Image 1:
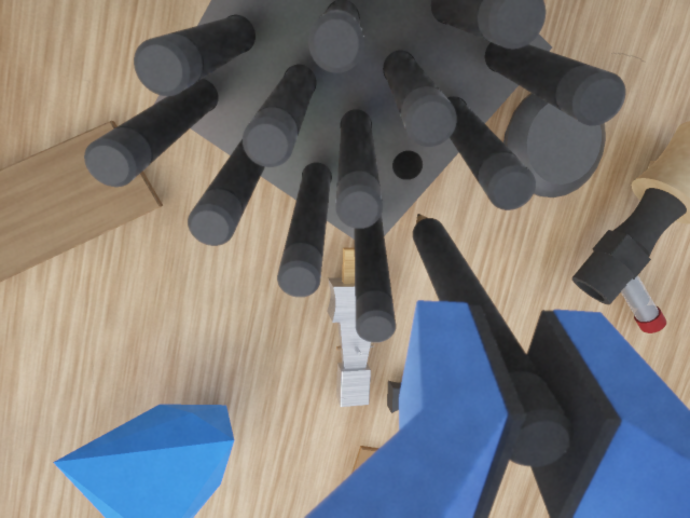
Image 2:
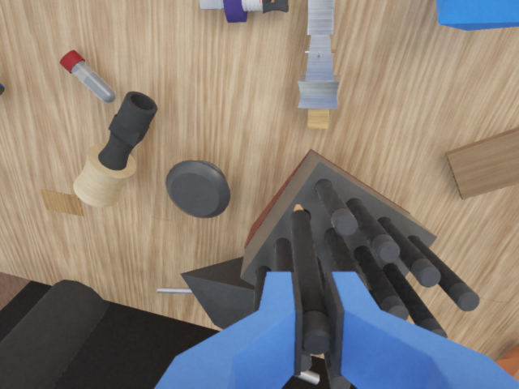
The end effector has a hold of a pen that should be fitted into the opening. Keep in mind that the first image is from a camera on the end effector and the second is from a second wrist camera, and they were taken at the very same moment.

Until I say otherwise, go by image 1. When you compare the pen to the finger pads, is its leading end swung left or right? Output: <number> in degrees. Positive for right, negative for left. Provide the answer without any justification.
-1
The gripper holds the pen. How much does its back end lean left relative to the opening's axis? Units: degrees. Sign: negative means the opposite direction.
-4
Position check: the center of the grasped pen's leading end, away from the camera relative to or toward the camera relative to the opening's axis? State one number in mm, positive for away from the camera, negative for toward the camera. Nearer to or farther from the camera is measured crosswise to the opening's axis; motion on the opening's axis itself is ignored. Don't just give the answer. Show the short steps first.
Image 1: leading end at (418, 215), opening at (407, 165)
Image 2: leading end at (297, 203), opening at (302, 217)
Let g be the gap along the axis, d the offset away from image 1's camera, and s the offset to the right in image 1
s ≈ -1.2 mm
In image 1 it looks 16.3 mm out along the axis: 0.34 g + 0.94 d + 0.01 s = 16.3
In image 2 it looks -8.1 mm out along the axis: 0.33 g - 0.93 d + 0.15 s = -8.1
Solving: g = 12.3 mm, d = 12.9 mm
Answer: 12.9
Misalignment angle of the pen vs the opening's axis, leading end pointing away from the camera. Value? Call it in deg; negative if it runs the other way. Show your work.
Leading end at (418, 215)
50 mm back along its center line: (452, 279)
If it were straight, that would be at (445, 304)
The difference has a component of 20.8 px toward the camera
At about 3.54 px/mm, that's 20.8 / 3.54 = 5.9 mm
Its back end leans asin(5.9 / 50) = 7° that way, so its leading end points away from the camera
Answer: 7
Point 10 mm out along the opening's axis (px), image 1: (410, 175)
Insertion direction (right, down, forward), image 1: [-0.02, -0.49, 0.87]
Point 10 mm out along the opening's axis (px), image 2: (304, 222)
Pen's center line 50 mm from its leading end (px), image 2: (304, 251)
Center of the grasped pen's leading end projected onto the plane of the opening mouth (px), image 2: (296, 197)
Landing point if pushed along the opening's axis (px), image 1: (414, 200)
